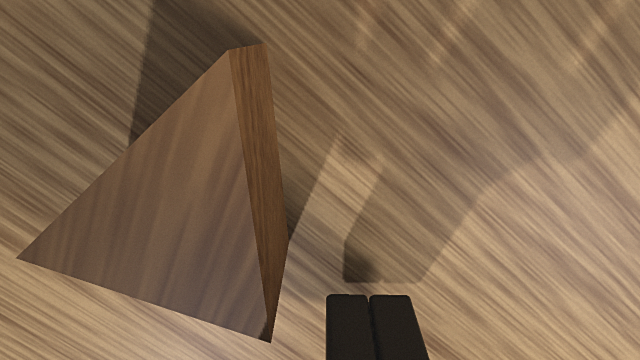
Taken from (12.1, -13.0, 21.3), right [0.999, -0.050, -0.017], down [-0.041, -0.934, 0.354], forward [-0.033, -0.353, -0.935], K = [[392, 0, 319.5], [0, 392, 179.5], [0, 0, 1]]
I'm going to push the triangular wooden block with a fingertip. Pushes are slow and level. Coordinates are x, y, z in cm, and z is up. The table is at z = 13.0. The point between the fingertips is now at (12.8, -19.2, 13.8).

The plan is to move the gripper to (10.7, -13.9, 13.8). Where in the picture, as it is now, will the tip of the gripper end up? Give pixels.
(252, 87)

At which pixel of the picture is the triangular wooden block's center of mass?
(203, 189)

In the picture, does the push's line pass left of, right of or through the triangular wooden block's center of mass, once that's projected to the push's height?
Right of it

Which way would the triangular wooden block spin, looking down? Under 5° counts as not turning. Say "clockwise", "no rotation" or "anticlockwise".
anticlockwise
